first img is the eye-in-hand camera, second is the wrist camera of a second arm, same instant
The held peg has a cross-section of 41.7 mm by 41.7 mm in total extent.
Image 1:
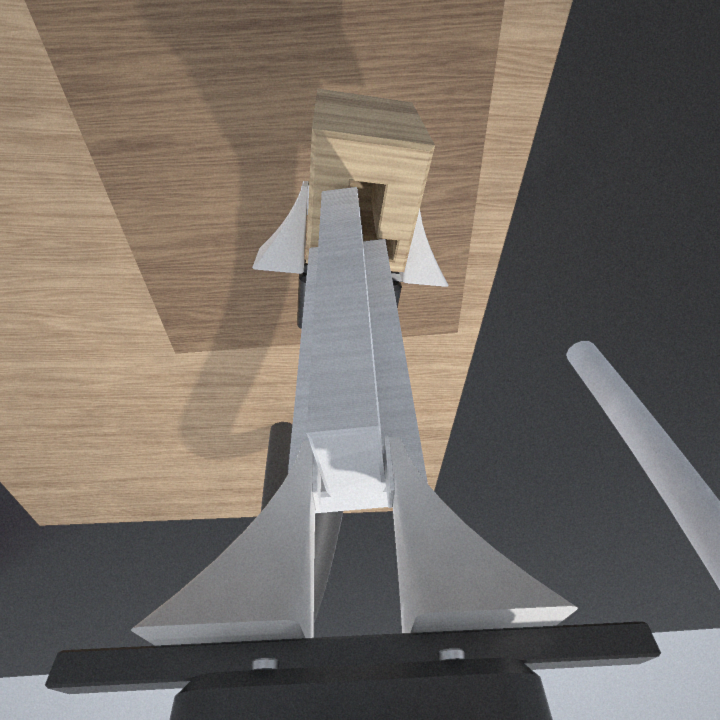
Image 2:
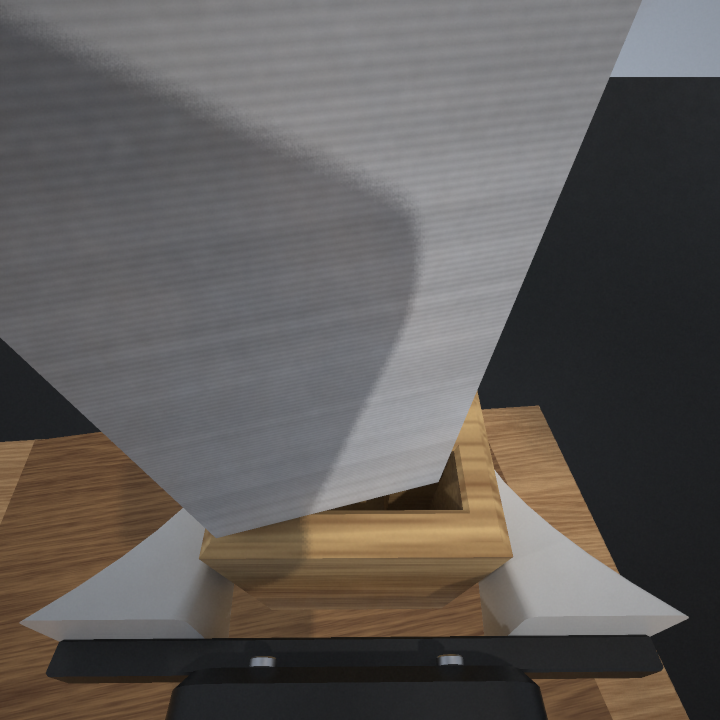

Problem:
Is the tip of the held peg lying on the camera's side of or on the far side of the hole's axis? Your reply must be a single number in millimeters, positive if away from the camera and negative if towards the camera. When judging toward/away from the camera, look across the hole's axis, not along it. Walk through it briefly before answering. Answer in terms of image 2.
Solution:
Image 2: tip at (312, 415), hole at (356, 414)
Image 1: tip at (344, 227), hole at (362, 222)
Let g be the gap along the axis, d the offset away from image 2's camera, and s the offset to the right in image 2
s ≈ -9.6 mm
In image 2 it looks -0.3 mm out along the axis: 0.5 g + 0.86 d + 0.09 s = -0.3
In image 1 it looks 1.3 mm out along the axis: 0.44 g - 0.89 d + 0.12 s = 1.3
Solving: g = 3.2 mm, d = -1.2 mm
Final answer: -1.2

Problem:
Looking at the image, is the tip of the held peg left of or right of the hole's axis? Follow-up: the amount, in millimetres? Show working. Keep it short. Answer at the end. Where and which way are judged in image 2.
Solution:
Tip at (312, 415), hole at (356, 414)
Gap along the axis ≈ 3.1 mm
Pushed straight in, it lands at (313, 422)
Its miss has a component of 43.0 px left
Scale that way ≈ 4.47 px/mm
Offset = 43.0 / 4.47 = 9.6 mm
Final answer: Left, 9.6 mm

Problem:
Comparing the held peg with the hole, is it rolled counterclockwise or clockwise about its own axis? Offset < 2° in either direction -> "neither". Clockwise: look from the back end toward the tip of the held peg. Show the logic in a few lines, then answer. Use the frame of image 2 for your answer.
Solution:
Across its tip, its midline runs from (219, 435) to (399, 397)
Matched to the hole, that would run from (221, 416) to (403, 415)
So it's rolled about 14° counterclockwise
Final answer: Counterclockwise

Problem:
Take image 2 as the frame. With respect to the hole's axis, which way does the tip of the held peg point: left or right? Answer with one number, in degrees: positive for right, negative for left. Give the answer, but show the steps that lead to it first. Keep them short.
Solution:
Tip at (312, 415)
50 mm back along its center line: (274, 205)
If it were straight, that would be at (276, 206)
The difference has a component of 1.4 px left
At about 8.53 px/mm, that's 1.4 / 8.53 = 0.2 mm
Its back end leans asin(0.2 / 50) = 0° that way
Final answer: 0
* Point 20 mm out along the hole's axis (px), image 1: (364, 241)
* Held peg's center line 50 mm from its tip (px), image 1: (346, 279)
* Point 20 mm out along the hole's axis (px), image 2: (356, 360)
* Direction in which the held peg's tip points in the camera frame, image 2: [0.00, 0.61, 0.79]
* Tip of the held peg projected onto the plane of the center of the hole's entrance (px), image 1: (344, 224)
